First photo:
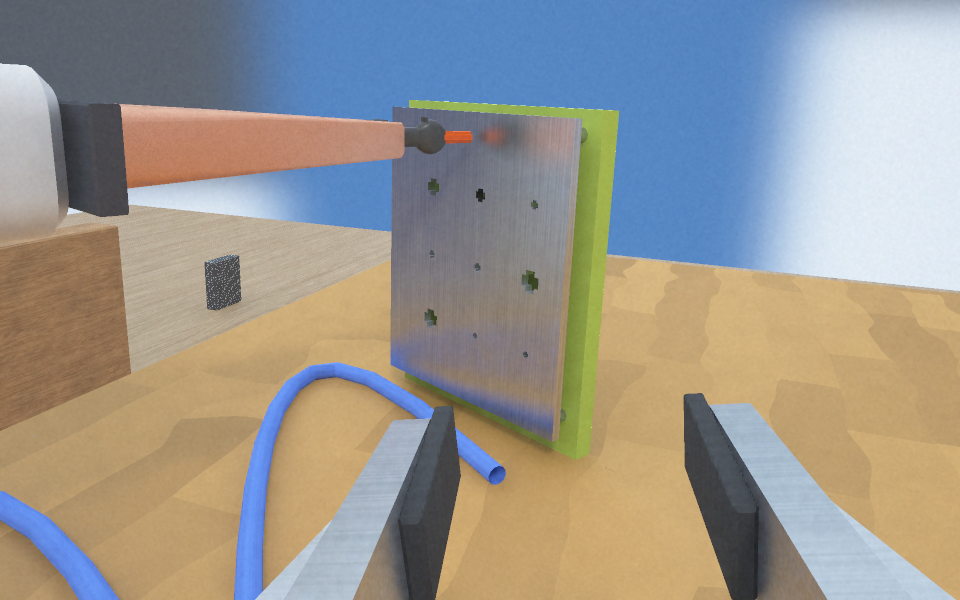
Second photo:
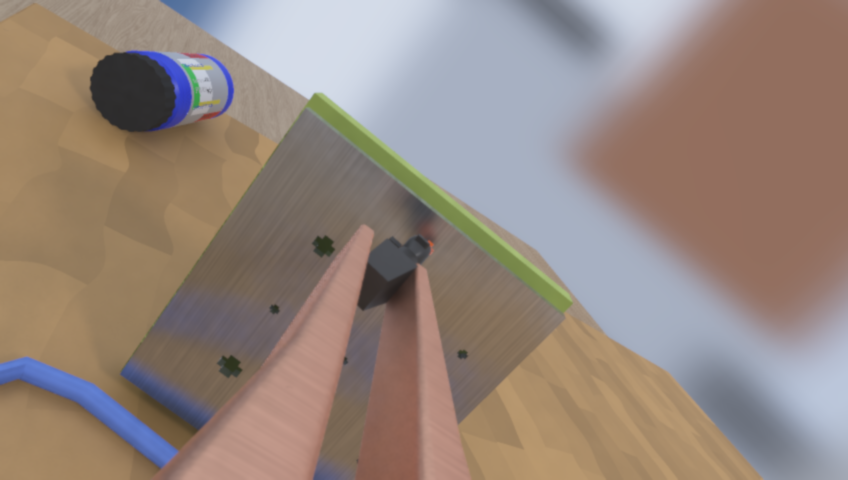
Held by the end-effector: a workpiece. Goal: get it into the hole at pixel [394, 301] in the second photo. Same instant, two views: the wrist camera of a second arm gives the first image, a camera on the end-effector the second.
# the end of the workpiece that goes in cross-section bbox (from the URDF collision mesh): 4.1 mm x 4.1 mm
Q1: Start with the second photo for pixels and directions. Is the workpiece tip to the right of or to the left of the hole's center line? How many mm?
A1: Right, 3.9 mm

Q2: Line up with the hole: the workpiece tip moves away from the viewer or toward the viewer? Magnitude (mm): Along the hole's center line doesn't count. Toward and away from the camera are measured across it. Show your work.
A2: The second photo: tip at [427, 247], hole at [394, 301]
The first photo: tip at [469, 137], hole at [480, 195]
Let g be the gap along the axis, d the offset away from the second photo's camera, and s the offset to the right in the second photo
s ≈ 3.9 mm
In the second photo it looks -17.4 mm out along the axis: 0.42 g + 0.91 d - 0.03 s = -17.4
In the first photo it looks 2.1 mm out along the axis: 0.73 g - 0.12 d - 0.67 s = 2.1
Solving: g = 3.1 mm, d = -20.4 mm
=> Away, 20.4 mm

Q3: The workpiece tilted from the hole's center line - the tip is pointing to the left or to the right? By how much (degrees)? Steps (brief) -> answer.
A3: Tip at [427, 247]
30 mm back along its center line: [391, 267]
If it were straight, that would be at [415, 286]
The difference has a component of 28.2 px to the left
At about 4.37 px/mm, that's 28.2 / 4.37 = 6.5 mm
Its tail end leans asin(6.5 / 30) = 13° that way, so its tip points to the right
=> Right, 13°

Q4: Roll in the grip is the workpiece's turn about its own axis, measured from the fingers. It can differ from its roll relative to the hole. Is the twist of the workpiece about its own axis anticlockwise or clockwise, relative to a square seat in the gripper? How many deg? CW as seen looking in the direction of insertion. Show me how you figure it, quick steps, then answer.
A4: Across its tip, its midline runs from [421, 242] to [432, 252]
Square in the fingers, that would run from [421, 242] to [432, 252]
So it's rolled about 0°
=> 0°

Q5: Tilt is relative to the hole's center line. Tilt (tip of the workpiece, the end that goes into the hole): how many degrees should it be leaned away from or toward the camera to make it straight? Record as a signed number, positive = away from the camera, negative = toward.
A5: -4°

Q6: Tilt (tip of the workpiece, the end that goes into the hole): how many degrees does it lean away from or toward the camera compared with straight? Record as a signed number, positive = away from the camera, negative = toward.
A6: 4°

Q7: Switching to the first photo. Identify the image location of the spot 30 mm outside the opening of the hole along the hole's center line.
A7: [415, 200]

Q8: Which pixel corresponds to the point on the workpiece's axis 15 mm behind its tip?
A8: [431, 137]

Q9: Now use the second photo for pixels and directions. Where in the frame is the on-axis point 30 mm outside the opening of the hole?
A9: [376, 349]

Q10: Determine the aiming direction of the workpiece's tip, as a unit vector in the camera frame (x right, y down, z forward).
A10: [0.27, -0.14, 0.95]

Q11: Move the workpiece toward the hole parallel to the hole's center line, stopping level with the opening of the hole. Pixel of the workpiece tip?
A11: [428, 244]

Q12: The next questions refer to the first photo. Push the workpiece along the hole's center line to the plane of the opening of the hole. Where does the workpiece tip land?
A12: [476, 137]
